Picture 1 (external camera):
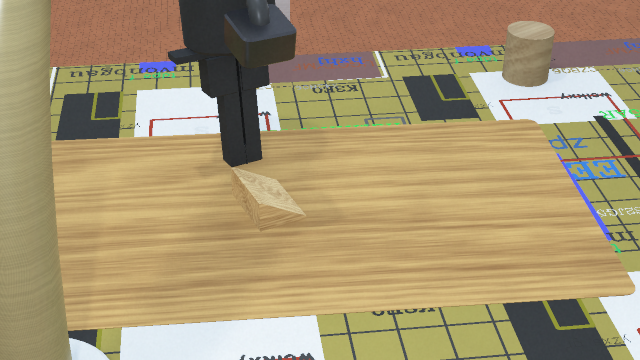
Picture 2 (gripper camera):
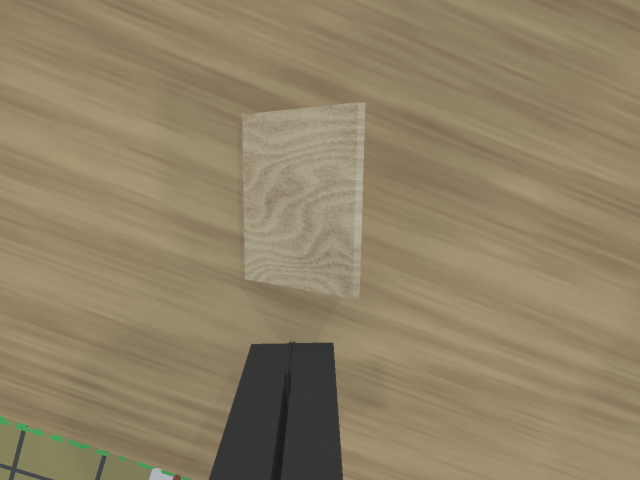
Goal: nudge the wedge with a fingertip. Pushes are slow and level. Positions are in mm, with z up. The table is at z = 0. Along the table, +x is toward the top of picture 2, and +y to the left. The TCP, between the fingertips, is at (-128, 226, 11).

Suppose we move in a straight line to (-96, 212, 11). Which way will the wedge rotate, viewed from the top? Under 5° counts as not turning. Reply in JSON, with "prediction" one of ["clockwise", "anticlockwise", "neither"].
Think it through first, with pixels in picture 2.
The push goes from (293, 362) to (334, 270).
In picture 2, it goes mostly up.
The center of mass is at (313, 201).
The push's line passes right of the center of mass.
Pushing up, right of the center of mass, turns it counterclockwise.
Answer: {"prediction": "anticlockwise"}
